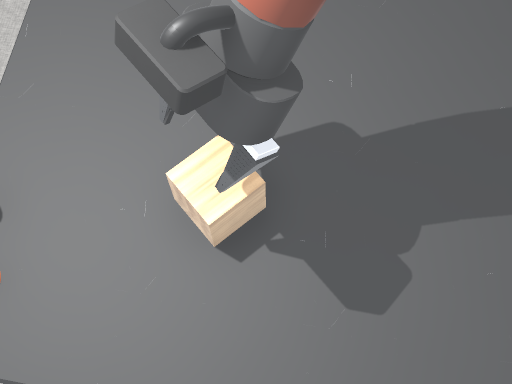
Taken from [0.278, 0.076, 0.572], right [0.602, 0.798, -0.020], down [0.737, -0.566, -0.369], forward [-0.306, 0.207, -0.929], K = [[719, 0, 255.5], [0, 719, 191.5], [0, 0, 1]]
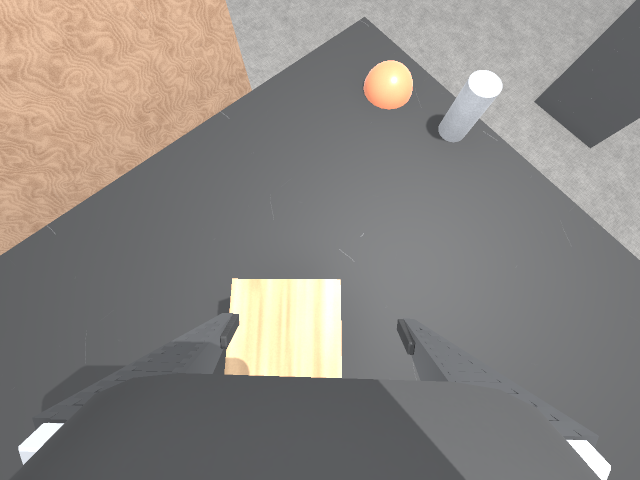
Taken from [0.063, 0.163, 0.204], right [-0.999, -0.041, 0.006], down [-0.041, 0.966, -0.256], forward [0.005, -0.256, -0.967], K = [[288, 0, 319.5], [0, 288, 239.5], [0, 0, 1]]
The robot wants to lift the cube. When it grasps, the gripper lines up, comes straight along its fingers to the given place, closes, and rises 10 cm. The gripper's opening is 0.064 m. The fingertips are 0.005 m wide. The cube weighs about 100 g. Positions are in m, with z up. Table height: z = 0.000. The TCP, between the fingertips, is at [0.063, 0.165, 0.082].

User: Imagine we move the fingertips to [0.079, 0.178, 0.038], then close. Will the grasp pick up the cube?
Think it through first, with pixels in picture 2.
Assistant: Open fingertips: [228, 341] and [346, 345]
Their height above the table: 0.038 m
Way in: clear.
The fingers overlap it by 0.021 m from their tips.
Width at the pads: 0.055 m
Once gripped, the pads press on it head-on.
Weight: about 100 g
Center of mass: [289, 332]
The pads can hold that.
Answer: Yes

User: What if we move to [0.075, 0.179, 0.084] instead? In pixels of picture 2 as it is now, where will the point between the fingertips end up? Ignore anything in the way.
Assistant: [286, 358]

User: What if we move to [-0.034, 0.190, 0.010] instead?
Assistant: [471, 367]

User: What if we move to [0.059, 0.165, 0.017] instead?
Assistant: [324, 320]

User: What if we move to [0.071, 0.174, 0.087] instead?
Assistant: [296, 346]
